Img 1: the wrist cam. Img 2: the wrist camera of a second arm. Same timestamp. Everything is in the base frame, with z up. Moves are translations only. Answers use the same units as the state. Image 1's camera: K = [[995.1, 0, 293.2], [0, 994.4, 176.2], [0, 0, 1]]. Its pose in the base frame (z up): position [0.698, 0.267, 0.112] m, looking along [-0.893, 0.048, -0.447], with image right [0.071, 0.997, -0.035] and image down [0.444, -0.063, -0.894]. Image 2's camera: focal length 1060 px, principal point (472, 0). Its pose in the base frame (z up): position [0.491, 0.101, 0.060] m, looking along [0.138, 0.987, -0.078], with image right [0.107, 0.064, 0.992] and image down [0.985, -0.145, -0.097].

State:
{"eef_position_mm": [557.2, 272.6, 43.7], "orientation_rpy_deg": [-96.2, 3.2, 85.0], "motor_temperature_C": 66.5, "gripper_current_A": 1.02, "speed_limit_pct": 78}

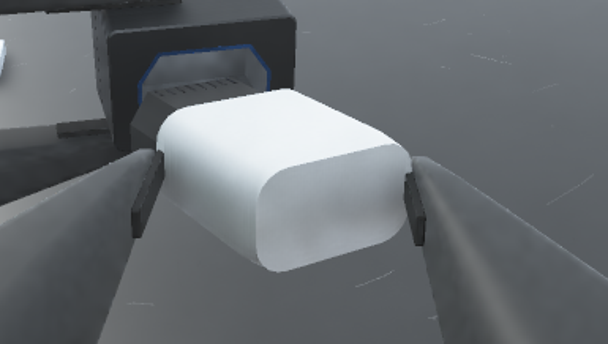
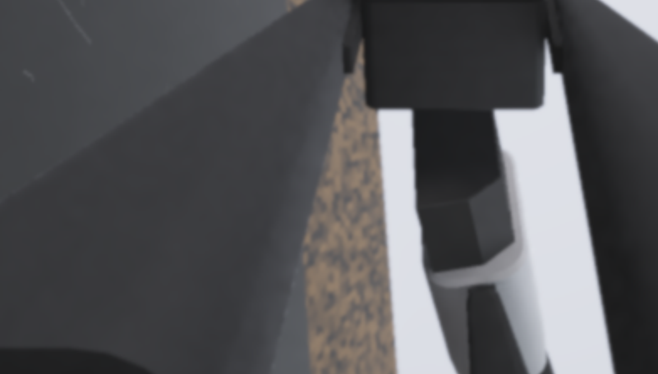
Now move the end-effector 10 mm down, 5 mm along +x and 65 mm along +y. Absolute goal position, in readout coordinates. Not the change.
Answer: [562.2, 337.6, 33.7]
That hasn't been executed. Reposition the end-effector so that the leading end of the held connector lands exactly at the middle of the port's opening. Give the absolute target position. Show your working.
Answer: Now at [557.2, 272.6, 43.7]
Move by [-12.7, 2.6, 1.5]
x: 557.2 - 12.7 = 544.5
y: 272.6 + 2.6 = 275.2
z: 43.7 + 1.5 = 45.2
So: [544.5, 275.2, 45.2]
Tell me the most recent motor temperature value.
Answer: 66.5 C
